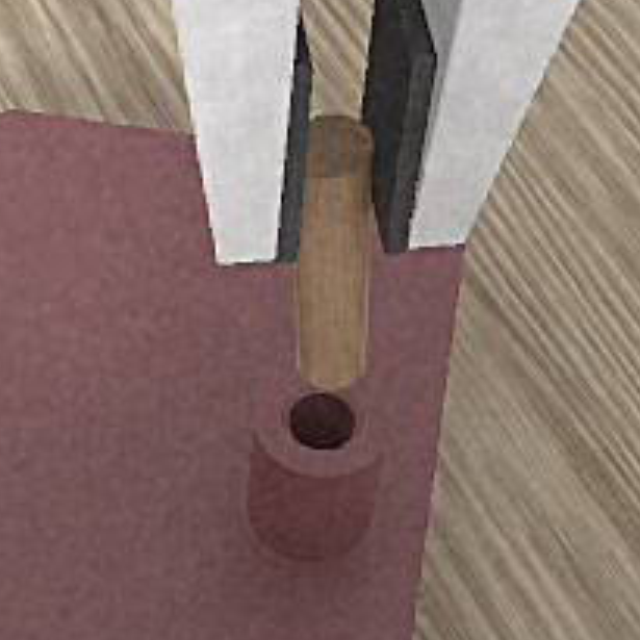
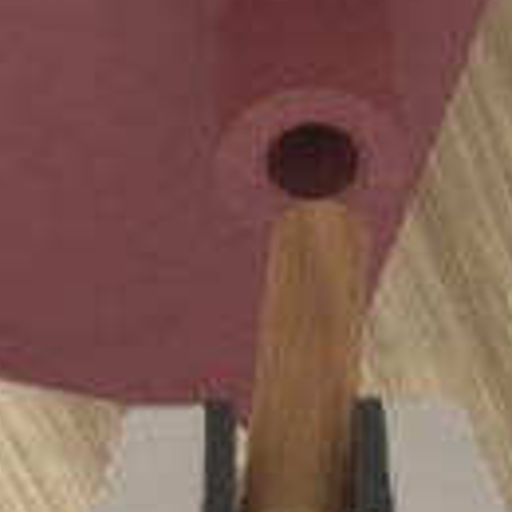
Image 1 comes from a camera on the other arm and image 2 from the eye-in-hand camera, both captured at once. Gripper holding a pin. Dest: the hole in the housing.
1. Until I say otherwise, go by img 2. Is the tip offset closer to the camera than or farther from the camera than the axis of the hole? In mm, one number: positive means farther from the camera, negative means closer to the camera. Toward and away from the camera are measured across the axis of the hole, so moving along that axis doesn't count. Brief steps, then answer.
Img 2: tip at (320, 239), hole at (312, 168)
Img 1: tip at (331, 360), hole at (322, 417)
Let g be the gap along the axis, d the offset away from img 2's camera, and s the offset to the right in img 2
s ≈ 0.3 mm
In img 2 it looks 6.2 mm out along the axis: 0.58 g + 0.82 d = 6.2
In img 1 it looks 7.0 mm out along the axis: 0.55 g - 0.8 d + 0.25 s = 7.0
Solving: g = 11.6 mm, d = -0.7 mm
Final answer: -0.7
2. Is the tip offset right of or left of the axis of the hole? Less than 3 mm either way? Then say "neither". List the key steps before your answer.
Tip at (320, 239), hole at (312, 168)
Gap along the axis ≈ 11.7 mm
Pushed straight in, it lands at (316, 162)
Its miss has a component of 3.7 px right
Scale that way ≈ 10.94 px/mm
Offset = 3.7 / 10.94 = 0.3 mm
Final answer: neither
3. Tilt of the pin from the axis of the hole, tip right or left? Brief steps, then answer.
Tip at (320, 239)
30 mm back along its center line: (299, 476)
If it were straight, that would be at (334, 476)
The difference has a component of 35.4 px left
At about 13.12 px/mm, that's 35.4 / 13.12 = 2.7 mm
Its back end leans asin(2.7 / 30) = 5° that way, so its tip points right
Final answer: right
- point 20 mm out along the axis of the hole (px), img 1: (336, 323)
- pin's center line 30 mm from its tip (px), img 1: (330, 197)
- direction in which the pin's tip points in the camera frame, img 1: [0.11, 0.47, 0.88]
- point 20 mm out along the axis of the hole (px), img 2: (320, 305)
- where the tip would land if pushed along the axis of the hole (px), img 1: (324, 412)
